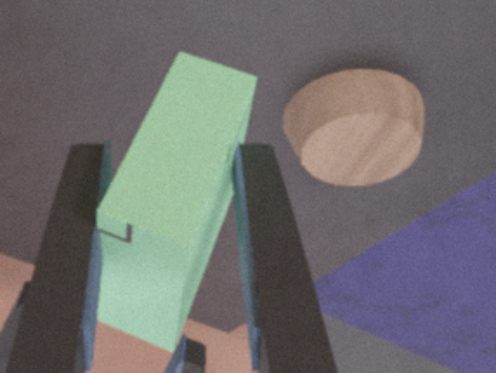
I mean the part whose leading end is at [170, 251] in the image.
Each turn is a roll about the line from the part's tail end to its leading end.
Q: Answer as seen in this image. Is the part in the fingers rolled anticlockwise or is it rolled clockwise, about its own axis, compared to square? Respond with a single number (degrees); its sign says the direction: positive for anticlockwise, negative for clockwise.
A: -21
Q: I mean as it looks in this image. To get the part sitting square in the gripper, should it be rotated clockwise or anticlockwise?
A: anticlockwise
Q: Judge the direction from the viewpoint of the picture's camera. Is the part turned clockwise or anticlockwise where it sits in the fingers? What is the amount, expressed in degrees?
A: 21° clockwise
